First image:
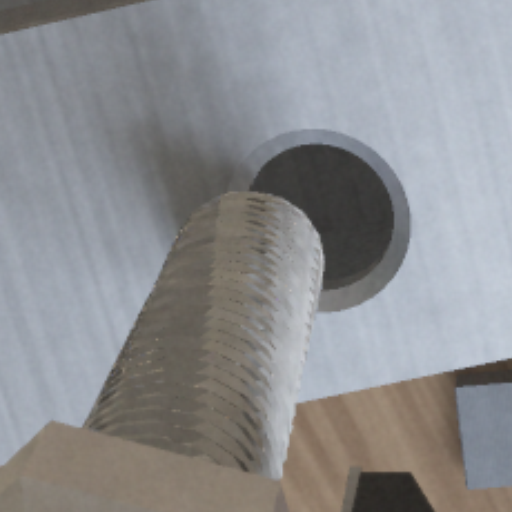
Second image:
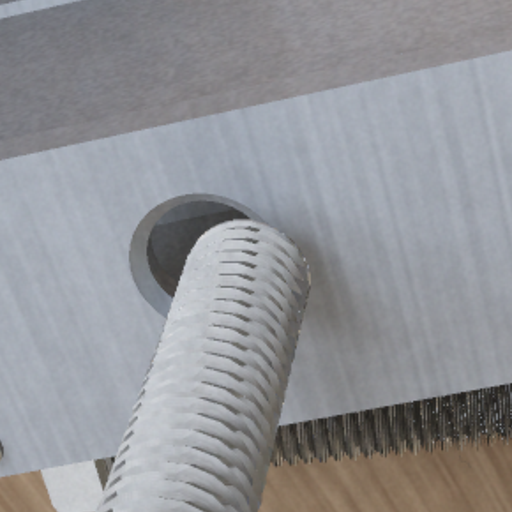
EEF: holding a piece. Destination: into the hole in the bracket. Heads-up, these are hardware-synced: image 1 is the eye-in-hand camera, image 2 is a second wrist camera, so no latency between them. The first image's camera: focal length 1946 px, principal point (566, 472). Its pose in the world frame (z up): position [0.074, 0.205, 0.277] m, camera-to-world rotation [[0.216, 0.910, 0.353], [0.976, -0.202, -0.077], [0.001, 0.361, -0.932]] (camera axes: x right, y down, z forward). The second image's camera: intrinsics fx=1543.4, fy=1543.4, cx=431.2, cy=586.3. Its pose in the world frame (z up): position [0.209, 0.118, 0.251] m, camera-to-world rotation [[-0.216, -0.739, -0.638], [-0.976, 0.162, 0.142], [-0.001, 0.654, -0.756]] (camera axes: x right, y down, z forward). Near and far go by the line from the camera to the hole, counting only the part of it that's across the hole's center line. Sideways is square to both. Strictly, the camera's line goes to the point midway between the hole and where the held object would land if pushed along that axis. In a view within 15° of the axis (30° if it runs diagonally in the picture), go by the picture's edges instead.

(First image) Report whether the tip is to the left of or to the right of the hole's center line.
left
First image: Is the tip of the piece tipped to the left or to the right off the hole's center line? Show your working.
Tip at (250, 261)
50 mm back along its center line: (191, 427)
If it were straight, that would be at (158, 421)
The difference has a component of 32.4 px to the right
At about 12.51 px/mm, that's 32.4 / 12.51 = 2.6 mm
Its back end leans asin(2.6 / 50) = 3° that way, so its tip points to the left
So: left
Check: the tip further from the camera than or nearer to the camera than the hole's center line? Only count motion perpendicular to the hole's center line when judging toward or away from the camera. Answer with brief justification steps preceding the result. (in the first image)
The first image: tip at (250, 261), hole at (317, 222)
The second image: tip at (249, 273), hole at (207, 265)
Let g be the gap along the axis, d the offset away from the first image's camera, and s the offset to the right in the first image
s ≈ -4.2 mm
In the first image it looks 6.8 mm out along the axis: 0.27 g + 0.96 d + 0.04 s = 6.8
In the second image it looks -0.3 mm out along the axis: 0.5 g - 0.84 d - 0.2 s = -0.3
Solving: g = 6.7 mm, d = 5.4 mm
So: further
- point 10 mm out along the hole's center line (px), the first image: (305, 245)
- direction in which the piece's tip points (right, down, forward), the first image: [-0.05, -0.37, 0.93]
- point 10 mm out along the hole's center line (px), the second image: (198, 304)
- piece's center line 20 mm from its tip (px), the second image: (224, 358)
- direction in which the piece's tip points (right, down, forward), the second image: [0.05, -0.64, 0.76]
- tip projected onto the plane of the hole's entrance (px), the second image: (254, 247)
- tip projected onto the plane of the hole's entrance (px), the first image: (259, 245)
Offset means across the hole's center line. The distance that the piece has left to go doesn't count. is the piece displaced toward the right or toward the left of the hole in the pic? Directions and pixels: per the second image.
toward the right
